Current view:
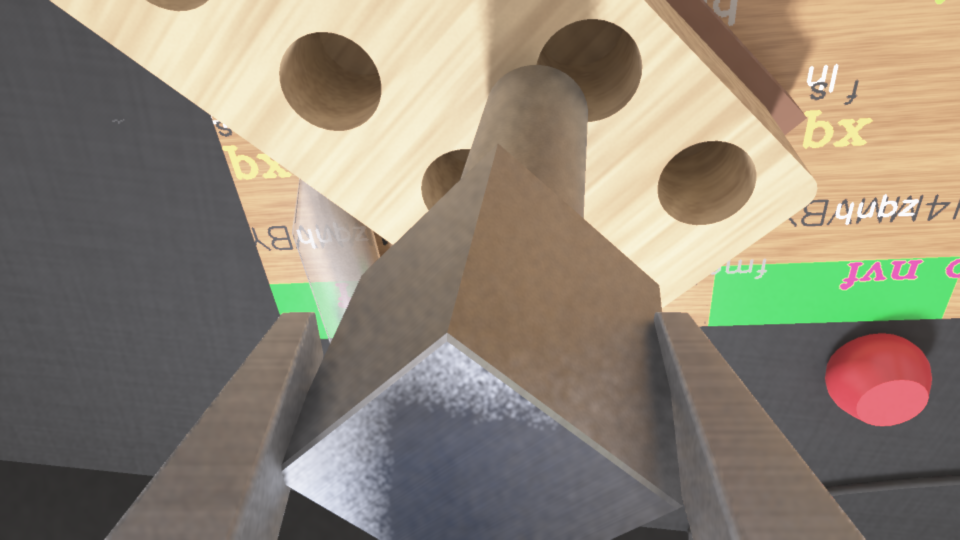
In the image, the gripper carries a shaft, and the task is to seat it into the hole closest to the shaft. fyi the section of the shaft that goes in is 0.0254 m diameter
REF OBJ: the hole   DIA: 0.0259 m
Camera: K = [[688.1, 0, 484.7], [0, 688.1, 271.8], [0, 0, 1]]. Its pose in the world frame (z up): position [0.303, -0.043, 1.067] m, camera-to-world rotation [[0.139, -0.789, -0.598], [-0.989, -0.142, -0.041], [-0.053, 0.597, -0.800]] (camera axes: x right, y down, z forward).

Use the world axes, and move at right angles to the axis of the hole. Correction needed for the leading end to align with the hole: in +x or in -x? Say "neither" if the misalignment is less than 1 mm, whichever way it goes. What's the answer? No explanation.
+x
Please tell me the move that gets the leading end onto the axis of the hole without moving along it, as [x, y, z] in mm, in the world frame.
[10.5, -10.9, 0.0]
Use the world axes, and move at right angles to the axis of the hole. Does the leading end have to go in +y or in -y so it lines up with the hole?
-y
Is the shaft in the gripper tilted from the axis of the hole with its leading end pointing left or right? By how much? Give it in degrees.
4.8 degrees right
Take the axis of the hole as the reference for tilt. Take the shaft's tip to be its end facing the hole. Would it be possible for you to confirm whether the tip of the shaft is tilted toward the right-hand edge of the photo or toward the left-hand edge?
It is tilted toward the right-hand edge.
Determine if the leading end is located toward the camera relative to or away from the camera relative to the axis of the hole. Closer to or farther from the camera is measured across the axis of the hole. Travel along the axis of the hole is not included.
Away
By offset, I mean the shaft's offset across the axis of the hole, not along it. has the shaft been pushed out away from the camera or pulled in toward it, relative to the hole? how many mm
pushed out away from the camera, 6.9 mm
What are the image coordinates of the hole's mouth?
(588, 72)
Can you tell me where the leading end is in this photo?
(536, 111)
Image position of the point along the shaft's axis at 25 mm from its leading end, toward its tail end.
(528, 158)
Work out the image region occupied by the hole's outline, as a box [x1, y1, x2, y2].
[536, 19, 642, 121]
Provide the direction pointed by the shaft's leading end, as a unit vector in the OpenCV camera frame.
[0.14, -0.60, 0.79]
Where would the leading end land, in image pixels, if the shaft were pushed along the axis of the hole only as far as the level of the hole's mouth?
(536, 106)
